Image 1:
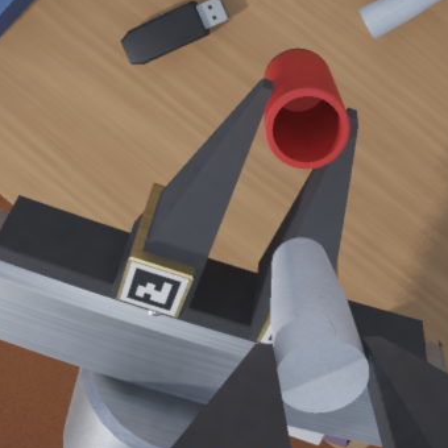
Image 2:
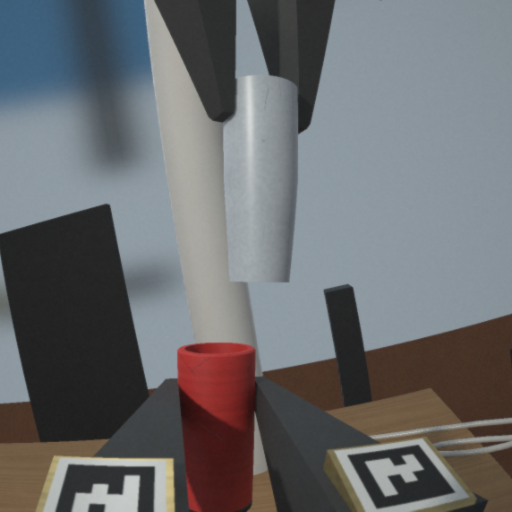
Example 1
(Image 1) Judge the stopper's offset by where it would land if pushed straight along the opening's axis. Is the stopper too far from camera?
Yes
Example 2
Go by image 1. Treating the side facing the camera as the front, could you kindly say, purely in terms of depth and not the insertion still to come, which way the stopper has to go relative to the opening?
Toward the front
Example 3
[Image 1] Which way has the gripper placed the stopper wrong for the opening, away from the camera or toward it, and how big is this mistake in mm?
Away from the camera, 22.9 mm.
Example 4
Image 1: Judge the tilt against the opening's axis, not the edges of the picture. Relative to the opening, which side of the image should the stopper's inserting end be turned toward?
Right
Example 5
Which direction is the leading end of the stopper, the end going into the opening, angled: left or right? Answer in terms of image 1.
left
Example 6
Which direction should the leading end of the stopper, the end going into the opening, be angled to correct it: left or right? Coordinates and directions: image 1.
right
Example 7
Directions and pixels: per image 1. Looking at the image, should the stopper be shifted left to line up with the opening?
No
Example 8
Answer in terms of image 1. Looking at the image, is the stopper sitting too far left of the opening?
Yes
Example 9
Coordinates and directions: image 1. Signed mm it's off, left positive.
5.5 mm
